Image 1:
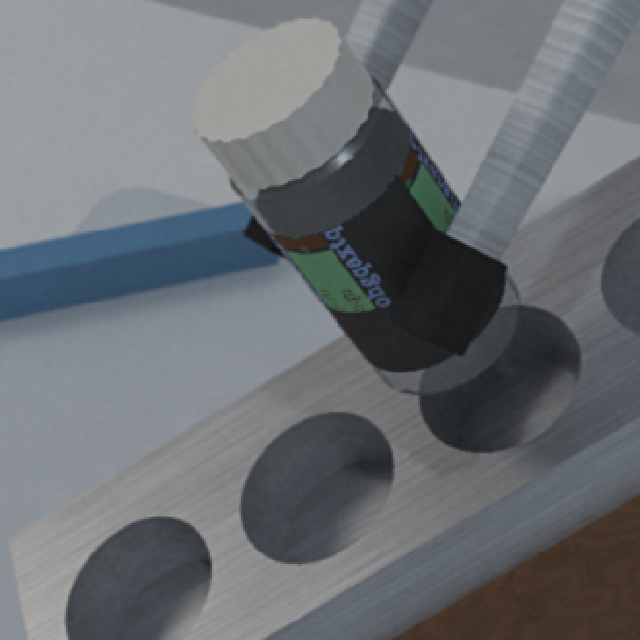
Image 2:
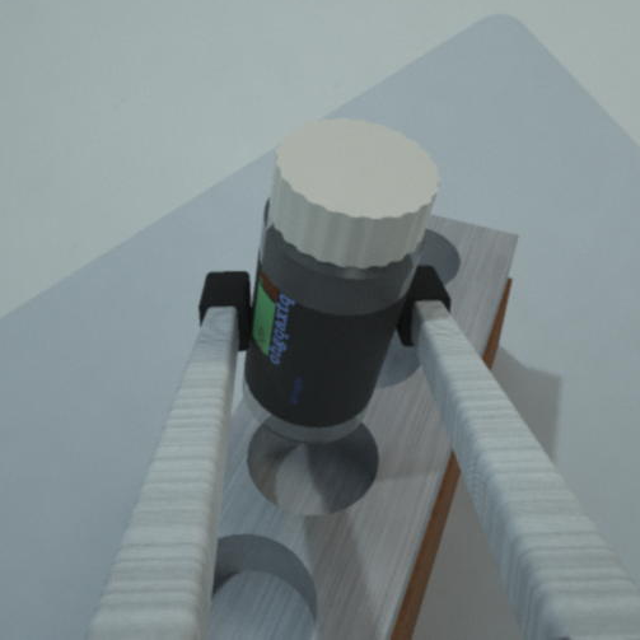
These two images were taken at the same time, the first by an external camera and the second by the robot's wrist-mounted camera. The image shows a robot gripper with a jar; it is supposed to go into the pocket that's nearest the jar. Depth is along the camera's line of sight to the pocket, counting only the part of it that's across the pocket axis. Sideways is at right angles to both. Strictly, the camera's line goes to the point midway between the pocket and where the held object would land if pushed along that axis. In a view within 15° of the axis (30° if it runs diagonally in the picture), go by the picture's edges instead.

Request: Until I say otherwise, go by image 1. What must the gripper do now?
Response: Tilt the jar's tail end 8° nearer to the camera, pivoting on its leading end. Move the jar 3 mm to the right and 3 mm further from the camera. Then guide it straight in.
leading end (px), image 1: (451, 334)
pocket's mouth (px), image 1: (498, 377)
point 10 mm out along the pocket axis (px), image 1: (480, 351)
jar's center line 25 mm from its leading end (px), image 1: (391, 253)
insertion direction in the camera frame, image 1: [0.45, 0.62, 0.65]
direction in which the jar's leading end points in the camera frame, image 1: [0.51, 0.68, 0.53]
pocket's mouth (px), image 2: (312, 455)
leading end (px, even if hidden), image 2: (305, 393)
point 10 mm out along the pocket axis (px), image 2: (312, 434)
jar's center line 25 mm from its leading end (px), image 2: (319, 330)
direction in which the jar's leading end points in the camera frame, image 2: [-0.12, 0.69, 0.72]
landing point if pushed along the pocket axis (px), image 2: (305, 444)
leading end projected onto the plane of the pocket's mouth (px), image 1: (493, 395)
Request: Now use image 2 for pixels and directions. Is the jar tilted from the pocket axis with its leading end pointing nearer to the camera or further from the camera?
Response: further
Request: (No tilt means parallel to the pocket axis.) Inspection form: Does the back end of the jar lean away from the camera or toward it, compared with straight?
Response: The back end leans 2° toward the camera.
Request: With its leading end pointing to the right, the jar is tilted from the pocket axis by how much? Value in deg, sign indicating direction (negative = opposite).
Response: -8
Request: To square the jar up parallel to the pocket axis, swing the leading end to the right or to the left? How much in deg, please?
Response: 8° right
